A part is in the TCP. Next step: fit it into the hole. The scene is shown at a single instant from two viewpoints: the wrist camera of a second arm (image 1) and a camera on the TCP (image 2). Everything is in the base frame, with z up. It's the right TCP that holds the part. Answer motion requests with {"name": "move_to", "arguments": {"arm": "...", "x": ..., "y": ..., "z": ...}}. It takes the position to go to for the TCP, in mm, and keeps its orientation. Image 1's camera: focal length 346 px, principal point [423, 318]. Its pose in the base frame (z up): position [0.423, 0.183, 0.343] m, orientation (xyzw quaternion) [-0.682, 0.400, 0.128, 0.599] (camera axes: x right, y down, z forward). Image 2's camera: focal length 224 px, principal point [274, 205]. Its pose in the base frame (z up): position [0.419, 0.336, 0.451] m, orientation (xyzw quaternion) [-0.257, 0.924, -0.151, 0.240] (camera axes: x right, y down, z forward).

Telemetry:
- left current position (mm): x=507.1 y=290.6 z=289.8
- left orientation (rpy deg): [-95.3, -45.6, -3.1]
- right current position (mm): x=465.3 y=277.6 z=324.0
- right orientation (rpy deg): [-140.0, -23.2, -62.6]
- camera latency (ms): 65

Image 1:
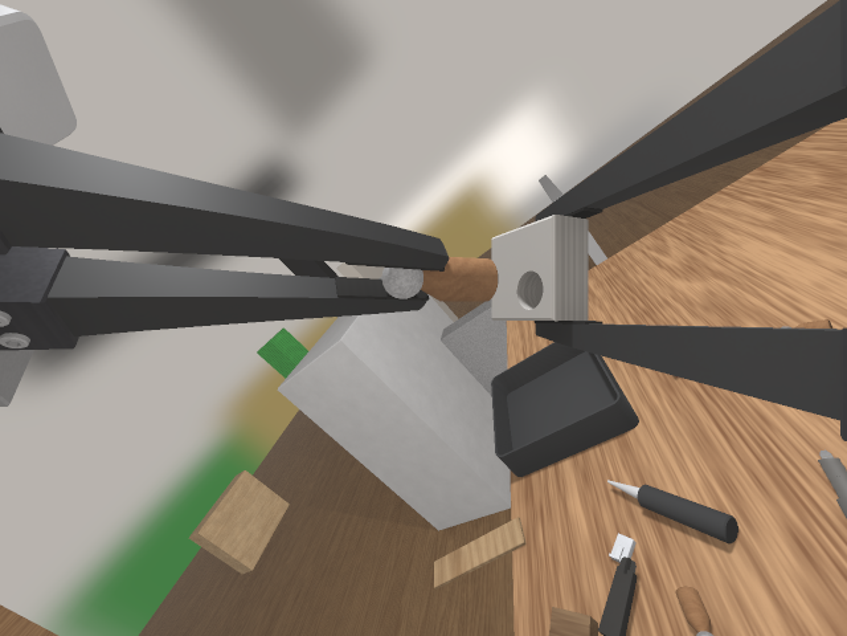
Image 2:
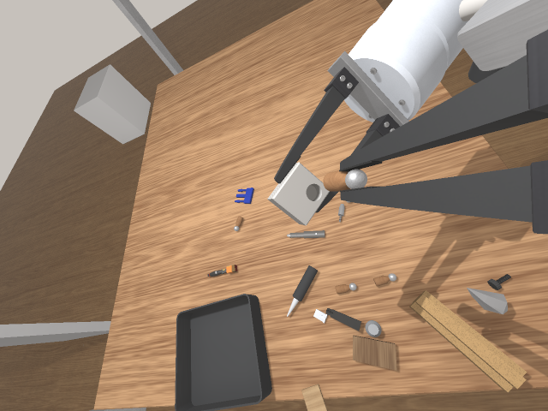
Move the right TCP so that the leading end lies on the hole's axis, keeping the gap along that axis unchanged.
{"name": "move_to", "arguments": {"arm": "right", "x": 464.0, "y": 284.2, "z": 322.7}}

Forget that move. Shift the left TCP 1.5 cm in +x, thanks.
{"name": "move_to", "arguments": {"arm": "left", "x": 522.1, "y": 290.6, "z": 289.8}}
